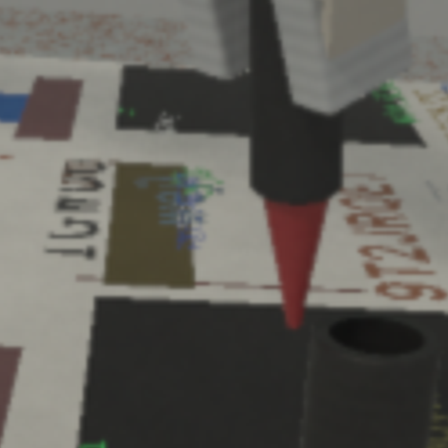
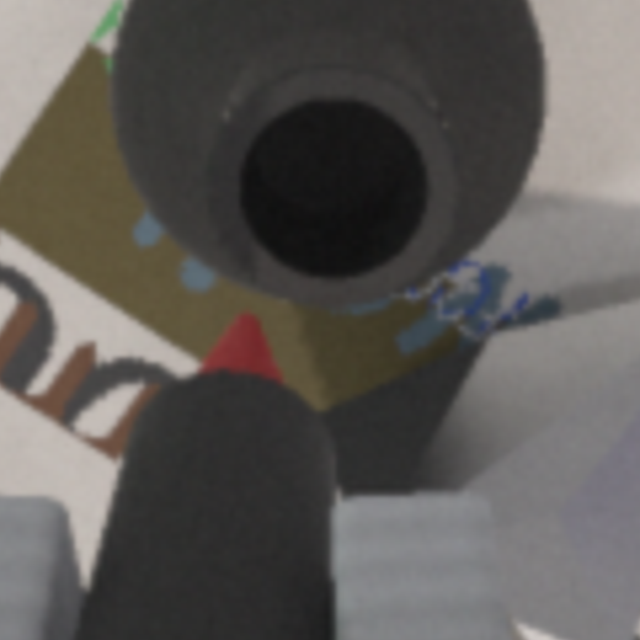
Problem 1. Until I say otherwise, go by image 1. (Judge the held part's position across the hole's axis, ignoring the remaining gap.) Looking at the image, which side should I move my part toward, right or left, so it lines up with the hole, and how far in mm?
Right, 12 mm

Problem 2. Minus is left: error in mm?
-12 mm

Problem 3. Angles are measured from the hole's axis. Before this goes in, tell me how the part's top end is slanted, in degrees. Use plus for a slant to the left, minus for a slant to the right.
+4°

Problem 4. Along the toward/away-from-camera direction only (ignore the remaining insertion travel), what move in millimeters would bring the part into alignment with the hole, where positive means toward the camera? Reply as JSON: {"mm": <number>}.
{"mm": -2}

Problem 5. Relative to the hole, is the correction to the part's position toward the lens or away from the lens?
Away from the lens

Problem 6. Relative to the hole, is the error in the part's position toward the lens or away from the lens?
Toward the lens

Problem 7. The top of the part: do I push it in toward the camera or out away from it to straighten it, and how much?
Out away from the camera, 3 degrees
